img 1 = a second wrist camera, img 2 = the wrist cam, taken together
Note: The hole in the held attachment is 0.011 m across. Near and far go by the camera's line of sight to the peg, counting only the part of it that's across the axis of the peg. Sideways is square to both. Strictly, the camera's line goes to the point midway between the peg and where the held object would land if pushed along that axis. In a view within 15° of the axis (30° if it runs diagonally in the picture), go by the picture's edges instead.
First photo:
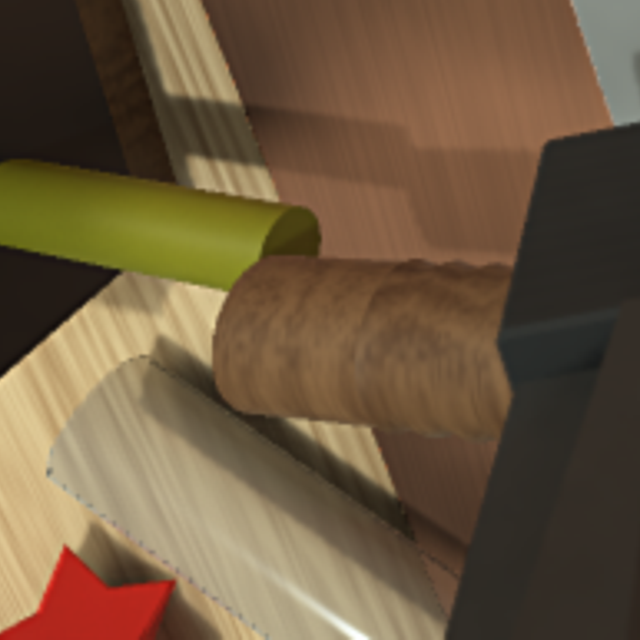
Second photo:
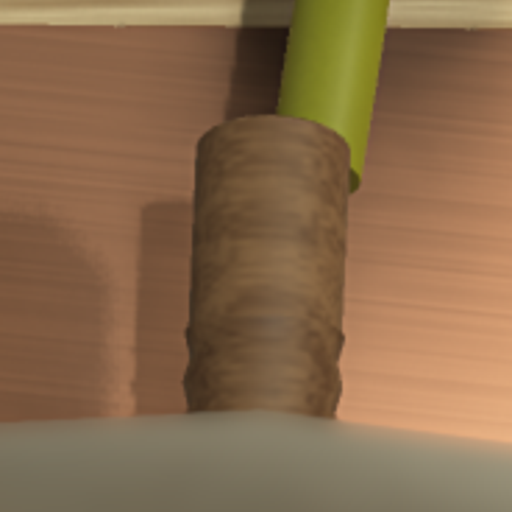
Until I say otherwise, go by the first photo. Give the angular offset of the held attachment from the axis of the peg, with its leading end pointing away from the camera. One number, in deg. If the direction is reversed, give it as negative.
4
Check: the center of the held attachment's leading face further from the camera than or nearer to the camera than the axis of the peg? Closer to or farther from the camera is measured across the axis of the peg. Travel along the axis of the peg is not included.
nearer
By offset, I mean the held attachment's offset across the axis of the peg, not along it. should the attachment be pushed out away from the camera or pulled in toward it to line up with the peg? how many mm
pushed out away from the camera, 2 mm
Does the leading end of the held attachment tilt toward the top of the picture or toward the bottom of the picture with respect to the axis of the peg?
down
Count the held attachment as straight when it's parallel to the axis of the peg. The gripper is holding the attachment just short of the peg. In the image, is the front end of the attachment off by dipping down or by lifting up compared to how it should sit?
down
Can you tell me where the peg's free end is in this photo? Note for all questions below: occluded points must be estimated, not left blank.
[290, 253]
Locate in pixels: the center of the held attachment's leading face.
[265, 332]
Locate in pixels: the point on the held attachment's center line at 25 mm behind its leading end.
[459, 348]
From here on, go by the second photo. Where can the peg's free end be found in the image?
[313, 177]
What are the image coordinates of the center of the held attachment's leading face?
[273, 150]
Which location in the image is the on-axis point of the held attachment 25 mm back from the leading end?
[262, 399]
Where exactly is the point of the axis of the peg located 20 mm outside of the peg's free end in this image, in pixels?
[284, 361]
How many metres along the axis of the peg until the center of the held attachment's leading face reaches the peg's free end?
0.001 m
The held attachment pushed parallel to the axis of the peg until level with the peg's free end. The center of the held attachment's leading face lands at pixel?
[274, 140]
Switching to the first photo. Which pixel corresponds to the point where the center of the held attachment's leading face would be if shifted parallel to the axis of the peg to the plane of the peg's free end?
[257, 330]
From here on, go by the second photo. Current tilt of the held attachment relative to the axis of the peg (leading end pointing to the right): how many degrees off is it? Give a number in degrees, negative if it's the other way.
-7
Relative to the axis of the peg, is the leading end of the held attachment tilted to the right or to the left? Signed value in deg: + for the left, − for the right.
7
